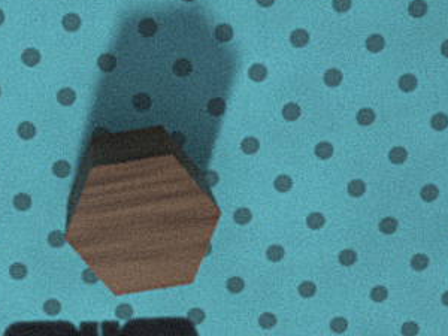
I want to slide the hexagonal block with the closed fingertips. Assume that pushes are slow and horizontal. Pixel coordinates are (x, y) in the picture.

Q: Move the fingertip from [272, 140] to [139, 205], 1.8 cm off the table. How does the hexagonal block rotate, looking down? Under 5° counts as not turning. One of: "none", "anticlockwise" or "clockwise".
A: none
